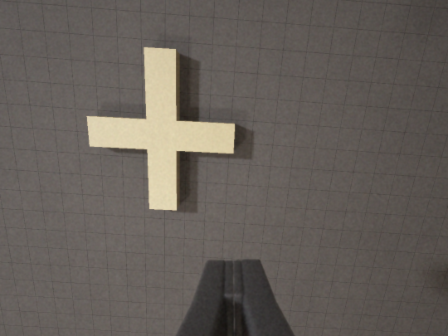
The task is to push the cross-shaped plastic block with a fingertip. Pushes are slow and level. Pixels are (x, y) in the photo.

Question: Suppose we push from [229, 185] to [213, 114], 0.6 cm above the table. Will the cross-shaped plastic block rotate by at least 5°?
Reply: Yes
